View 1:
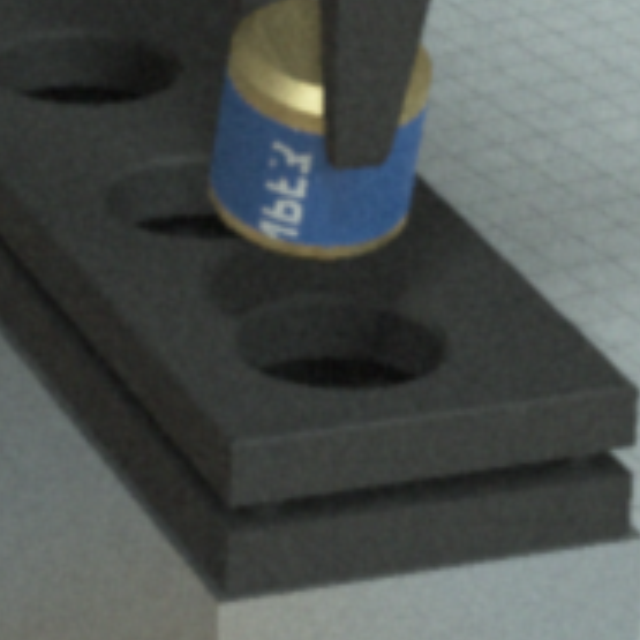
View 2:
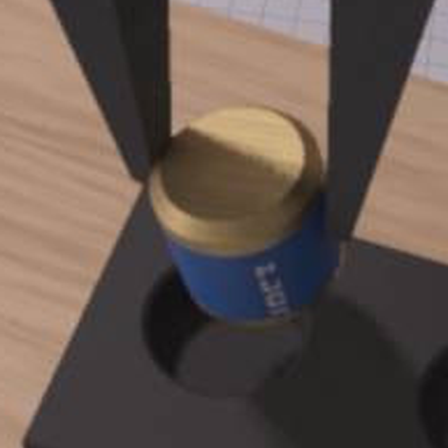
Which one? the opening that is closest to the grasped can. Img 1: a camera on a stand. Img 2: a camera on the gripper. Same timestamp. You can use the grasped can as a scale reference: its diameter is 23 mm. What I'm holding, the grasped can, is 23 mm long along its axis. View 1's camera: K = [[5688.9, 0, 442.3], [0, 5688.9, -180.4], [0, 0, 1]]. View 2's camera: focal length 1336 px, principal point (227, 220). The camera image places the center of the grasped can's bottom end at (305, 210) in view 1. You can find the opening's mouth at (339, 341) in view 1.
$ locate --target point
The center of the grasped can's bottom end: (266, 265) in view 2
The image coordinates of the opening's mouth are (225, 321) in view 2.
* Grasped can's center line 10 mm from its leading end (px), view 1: (318, 139)
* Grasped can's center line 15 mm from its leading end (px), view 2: (244, 202)
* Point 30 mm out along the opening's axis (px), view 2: (227, 211)
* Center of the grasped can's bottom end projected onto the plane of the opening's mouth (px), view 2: (263, 315)
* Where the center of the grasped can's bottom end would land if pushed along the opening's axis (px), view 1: (300, 326)

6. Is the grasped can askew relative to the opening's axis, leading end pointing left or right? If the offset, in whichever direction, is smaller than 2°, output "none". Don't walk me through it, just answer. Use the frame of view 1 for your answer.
Left

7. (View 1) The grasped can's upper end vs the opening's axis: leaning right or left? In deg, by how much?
6° right

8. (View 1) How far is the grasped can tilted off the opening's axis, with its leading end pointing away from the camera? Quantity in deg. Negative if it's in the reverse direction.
12

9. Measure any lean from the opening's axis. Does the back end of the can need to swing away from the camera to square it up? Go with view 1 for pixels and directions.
Yes

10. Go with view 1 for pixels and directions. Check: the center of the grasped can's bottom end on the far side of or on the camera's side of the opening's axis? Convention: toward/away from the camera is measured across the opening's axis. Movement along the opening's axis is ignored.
Far side

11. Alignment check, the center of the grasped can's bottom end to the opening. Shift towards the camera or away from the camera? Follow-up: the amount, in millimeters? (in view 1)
3.5 mm towards

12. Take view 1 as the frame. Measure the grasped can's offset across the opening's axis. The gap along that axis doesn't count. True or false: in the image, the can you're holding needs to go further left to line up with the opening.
False

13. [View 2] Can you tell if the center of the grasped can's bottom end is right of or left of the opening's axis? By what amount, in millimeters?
5.7 mm right

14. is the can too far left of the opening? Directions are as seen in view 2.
no

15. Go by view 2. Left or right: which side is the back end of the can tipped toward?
Left

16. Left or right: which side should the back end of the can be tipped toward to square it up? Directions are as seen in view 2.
Right
